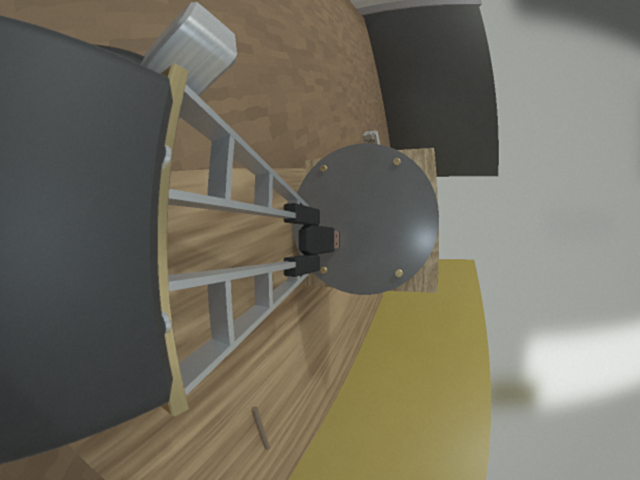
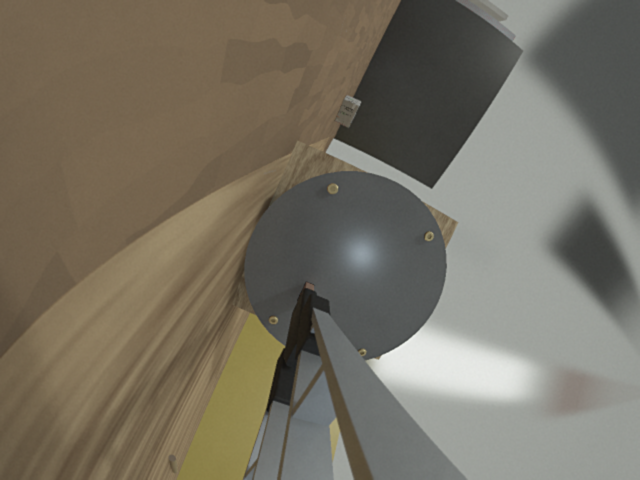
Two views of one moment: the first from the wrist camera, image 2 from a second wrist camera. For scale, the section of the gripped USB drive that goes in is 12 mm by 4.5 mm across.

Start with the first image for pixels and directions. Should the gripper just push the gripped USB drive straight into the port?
Yes. It's lined up and straight, so slide it straight in.
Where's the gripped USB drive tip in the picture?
x=336, y=239
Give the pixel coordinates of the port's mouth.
x=336, y=239
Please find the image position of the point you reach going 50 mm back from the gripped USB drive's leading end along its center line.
x=303, y=240
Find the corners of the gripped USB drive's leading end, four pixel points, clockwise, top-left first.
x=333, y=231, x=339, y=231, x=339, y=248, x=333, y=248
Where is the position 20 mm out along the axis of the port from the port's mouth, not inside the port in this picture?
x=325, y=239
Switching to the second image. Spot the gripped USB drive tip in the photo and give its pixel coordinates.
x=305, y=293
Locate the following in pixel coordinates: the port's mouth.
x=305, y=293
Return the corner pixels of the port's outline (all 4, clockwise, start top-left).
x=305, y=281, x=314, y=284, x=305, y=304, x=296, y=300
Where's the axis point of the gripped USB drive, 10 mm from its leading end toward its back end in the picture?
x=304, y=301
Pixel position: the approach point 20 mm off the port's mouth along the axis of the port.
x=303, y=311
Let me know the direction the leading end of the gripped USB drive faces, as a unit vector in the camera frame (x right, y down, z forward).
[0.00, -0.22, 0.98]
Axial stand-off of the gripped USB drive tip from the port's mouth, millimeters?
0.2 mm
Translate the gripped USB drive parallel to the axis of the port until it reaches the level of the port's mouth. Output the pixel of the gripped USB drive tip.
x=305, y=293
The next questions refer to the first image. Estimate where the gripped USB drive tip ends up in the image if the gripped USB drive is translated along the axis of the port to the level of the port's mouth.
x=336, y=239
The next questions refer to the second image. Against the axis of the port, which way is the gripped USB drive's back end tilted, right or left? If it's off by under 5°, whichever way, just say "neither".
neither
